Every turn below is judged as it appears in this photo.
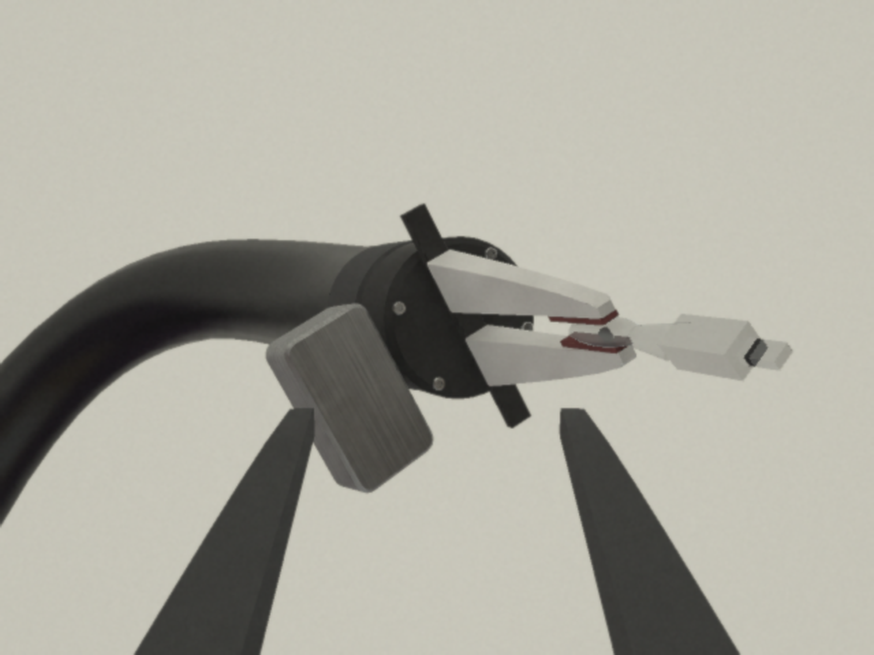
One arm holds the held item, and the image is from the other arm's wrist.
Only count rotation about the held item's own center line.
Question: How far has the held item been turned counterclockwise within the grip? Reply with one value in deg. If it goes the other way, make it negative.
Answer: 18
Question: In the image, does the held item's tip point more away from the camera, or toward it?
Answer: toward
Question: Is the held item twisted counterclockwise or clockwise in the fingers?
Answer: counterclockwise
